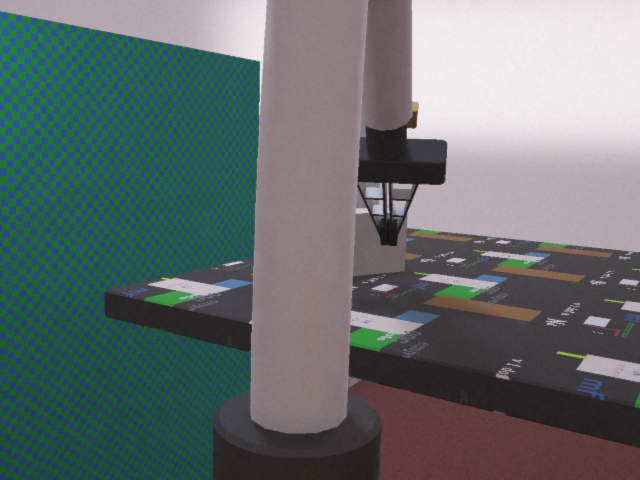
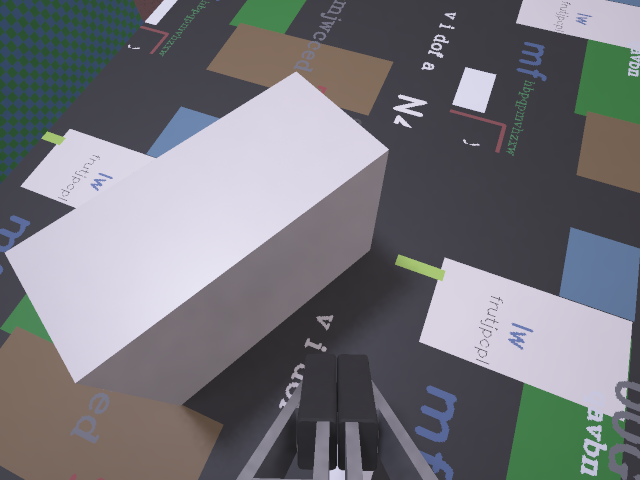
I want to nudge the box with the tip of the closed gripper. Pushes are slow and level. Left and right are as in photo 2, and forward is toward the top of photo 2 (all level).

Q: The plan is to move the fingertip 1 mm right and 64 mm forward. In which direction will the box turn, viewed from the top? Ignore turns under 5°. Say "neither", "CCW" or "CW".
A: CCW

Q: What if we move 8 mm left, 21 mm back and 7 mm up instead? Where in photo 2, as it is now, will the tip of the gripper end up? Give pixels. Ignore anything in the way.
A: (311, 450)

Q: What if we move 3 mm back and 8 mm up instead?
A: (337, 380)
